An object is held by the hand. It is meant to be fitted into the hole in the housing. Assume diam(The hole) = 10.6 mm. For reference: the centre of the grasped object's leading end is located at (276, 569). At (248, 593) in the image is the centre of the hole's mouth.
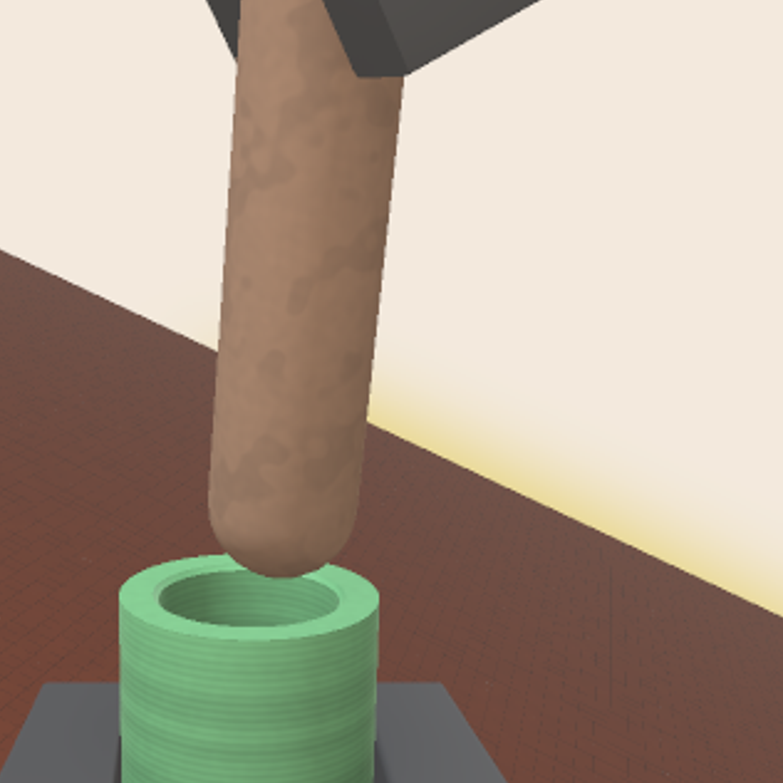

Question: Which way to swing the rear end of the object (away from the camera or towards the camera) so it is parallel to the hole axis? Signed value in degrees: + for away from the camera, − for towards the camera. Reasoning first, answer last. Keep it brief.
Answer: If it were straight, the object would be seen about 72° from end-on
It's seen about 64° from end-on
Its rear end leans 72 - 64 = 8° towards the camera, so its tip points away from the camera
Answer: 8

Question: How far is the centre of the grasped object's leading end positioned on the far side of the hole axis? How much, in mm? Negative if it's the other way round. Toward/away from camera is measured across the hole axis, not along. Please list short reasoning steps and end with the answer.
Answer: Tip at (276, 569), hole at (248, 593)
Gap along the axis ≈ 1.5 mm
Pushed straight in, it lands at (276, 593)
Its miss has a component of 0.5 px away from the camera
Scale that way ≈ 5.63 px/mm
Offset = 0.5 / 5.63 = 0.1 mm
Answer: 0.1

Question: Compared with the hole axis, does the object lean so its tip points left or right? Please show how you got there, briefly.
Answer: Tip at (276, 569)
30 mm back along its center line: (323, 35)
If it were straight, that would be at (284, 33)
The difference has a component of 36.8 px right
At about 19.35 px/mm, that's 36.8 / 19.35 = 1.9 mm
Its rear end leans asin(1.9 / 30) = 4° that way, so its tip points left
Answer: Left

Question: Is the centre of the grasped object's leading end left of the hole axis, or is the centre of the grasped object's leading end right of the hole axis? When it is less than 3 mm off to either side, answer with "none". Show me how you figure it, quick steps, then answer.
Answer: Tip at (276, 569), hole at (248, 593)
Gap along the axis ≈ 1.5 mm
Pushed straight in, it lands at (276, 593)
Its miss has a component of 27.6 px right
Scale that way ≈ 17.07 px/mm
Offset = 27.6 / 17.07 = 1.6 mm
Answer: none

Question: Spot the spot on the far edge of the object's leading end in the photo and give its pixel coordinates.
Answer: (276, 555)

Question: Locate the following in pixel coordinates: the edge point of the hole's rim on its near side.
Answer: (247, 625)

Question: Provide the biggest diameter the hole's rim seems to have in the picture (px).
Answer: 180

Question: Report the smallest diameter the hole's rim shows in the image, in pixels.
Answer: 60

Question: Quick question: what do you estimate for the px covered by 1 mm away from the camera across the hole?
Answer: 5.6

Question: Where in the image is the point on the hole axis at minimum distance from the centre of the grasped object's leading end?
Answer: (248, 569)

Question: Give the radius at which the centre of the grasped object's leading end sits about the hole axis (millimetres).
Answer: 1.6
